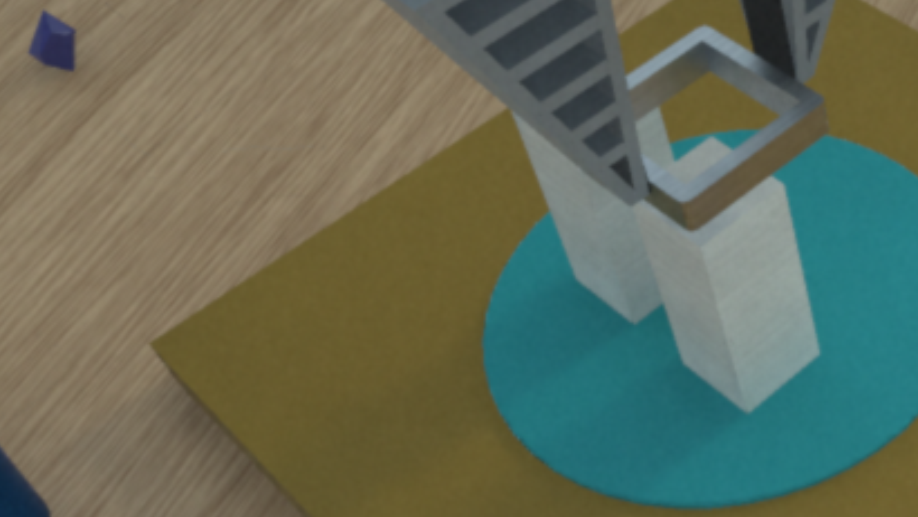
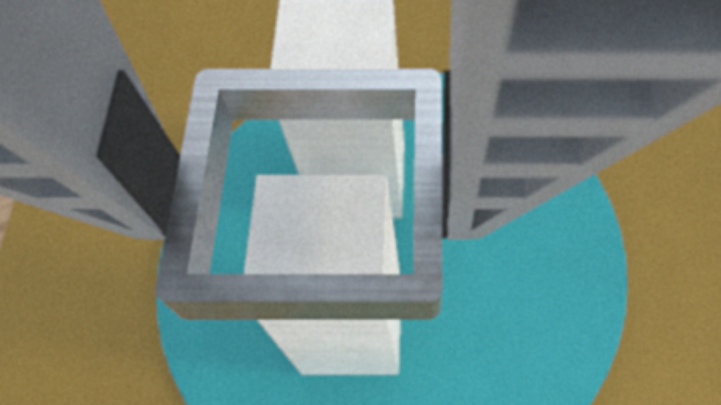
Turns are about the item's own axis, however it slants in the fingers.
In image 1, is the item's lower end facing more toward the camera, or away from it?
Away
